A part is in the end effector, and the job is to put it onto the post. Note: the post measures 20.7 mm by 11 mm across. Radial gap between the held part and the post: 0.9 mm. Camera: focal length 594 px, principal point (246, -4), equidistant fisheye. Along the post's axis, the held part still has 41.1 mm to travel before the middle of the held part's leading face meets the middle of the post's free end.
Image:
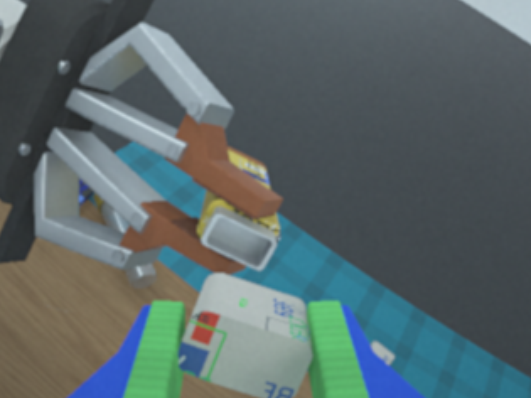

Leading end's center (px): (249, 312)
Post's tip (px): (239, 242)
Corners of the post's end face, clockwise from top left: (216, 211), (278, 241), (261, 272), (199, 242)
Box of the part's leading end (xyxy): [193, 273, 305, 350]
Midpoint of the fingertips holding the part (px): (246, 330)
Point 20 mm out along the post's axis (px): (239, 265)
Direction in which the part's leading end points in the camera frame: [0.05, 0.16, 0.99]
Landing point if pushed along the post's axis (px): (246, 255)

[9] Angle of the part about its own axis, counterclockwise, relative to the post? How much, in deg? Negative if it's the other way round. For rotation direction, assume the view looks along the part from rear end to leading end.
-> 8

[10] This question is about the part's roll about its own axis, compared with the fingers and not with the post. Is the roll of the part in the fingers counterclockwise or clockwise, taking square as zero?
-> Clockwise

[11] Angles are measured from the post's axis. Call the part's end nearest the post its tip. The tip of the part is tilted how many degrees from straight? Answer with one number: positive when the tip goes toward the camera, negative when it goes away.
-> -4°

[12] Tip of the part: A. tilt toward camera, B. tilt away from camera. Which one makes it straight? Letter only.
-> A

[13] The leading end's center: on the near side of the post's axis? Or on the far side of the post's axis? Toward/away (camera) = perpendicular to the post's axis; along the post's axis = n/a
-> Far side

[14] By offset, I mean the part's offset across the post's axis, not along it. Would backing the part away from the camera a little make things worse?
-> Yes
